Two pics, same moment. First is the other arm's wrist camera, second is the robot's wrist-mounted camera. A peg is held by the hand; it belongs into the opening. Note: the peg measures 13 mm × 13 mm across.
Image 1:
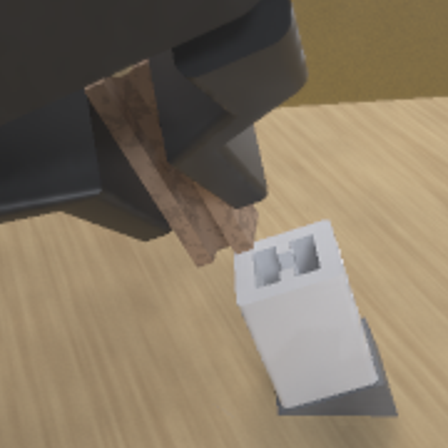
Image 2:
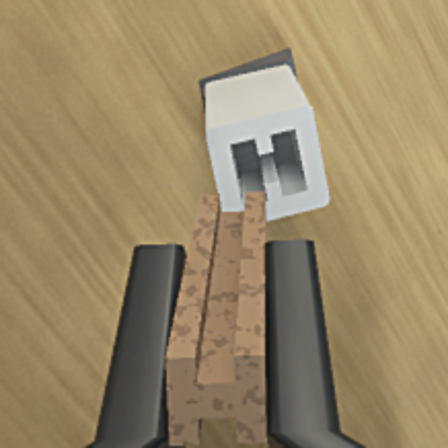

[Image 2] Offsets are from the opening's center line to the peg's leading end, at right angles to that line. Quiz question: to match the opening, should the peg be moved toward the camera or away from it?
Toward it
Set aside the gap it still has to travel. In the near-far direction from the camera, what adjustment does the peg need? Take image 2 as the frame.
Move it nearer the camera.
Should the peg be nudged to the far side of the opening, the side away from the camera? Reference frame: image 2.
No
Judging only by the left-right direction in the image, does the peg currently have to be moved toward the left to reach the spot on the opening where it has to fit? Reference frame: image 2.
No
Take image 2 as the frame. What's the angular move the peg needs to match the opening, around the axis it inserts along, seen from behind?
10 degrees counterclockwise
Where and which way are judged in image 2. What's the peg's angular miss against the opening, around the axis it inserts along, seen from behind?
10 degrees clockwise
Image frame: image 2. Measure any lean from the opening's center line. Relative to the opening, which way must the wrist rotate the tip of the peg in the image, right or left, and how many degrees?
Left, 7 degrees
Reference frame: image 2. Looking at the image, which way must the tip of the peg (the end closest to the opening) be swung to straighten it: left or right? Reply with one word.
left
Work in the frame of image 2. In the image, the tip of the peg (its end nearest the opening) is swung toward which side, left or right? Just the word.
right
